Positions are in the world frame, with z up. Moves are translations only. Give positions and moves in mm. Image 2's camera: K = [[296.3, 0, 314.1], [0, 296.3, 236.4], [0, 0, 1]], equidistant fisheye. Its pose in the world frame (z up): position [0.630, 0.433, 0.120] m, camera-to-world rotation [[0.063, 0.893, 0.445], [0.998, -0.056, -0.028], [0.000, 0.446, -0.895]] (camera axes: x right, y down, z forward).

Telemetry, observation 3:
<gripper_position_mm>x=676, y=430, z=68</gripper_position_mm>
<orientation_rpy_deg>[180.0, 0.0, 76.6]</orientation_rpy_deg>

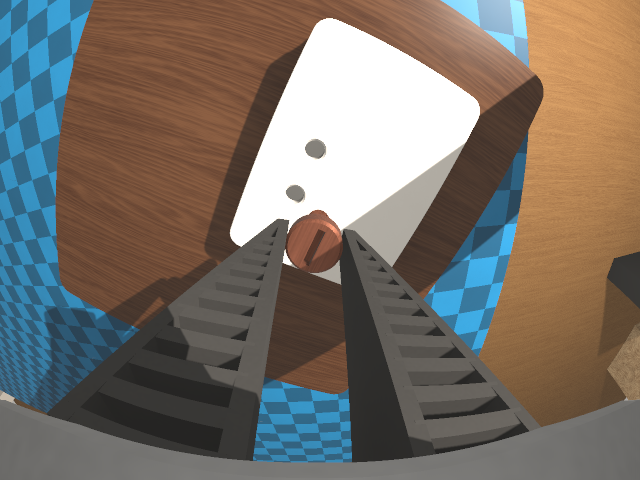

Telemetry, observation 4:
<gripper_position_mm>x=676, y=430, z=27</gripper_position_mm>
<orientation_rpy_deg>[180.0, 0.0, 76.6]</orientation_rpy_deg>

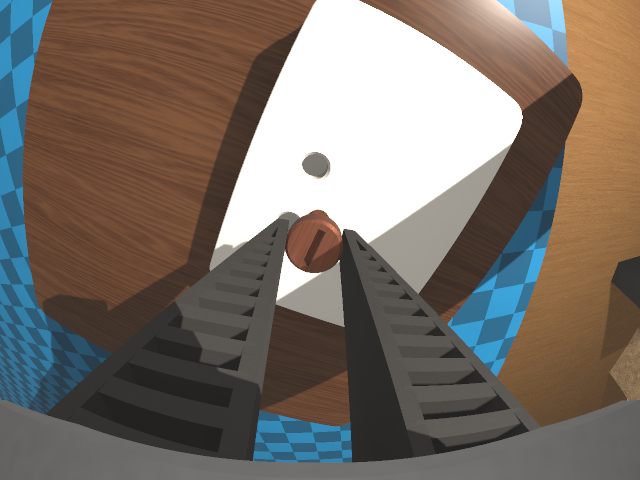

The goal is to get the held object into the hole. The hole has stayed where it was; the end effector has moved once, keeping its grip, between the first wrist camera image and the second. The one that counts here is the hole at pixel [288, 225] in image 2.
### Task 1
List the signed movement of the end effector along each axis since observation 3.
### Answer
x=0, y=0, z=-41
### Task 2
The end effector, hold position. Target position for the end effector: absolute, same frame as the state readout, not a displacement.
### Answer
x=676, y=430, z=27
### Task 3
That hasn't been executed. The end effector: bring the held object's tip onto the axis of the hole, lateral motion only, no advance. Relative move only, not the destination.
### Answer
x=2, y=-13, z=0
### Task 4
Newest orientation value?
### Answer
[180.0, 0.0, 76.6]
